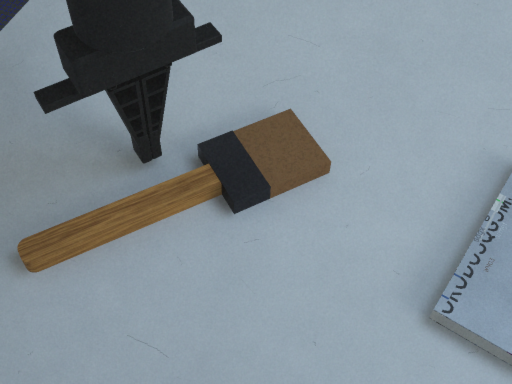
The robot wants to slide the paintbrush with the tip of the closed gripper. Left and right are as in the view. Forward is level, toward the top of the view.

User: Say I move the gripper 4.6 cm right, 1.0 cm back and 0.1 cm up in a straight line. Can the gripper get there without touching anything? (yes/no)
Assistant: no
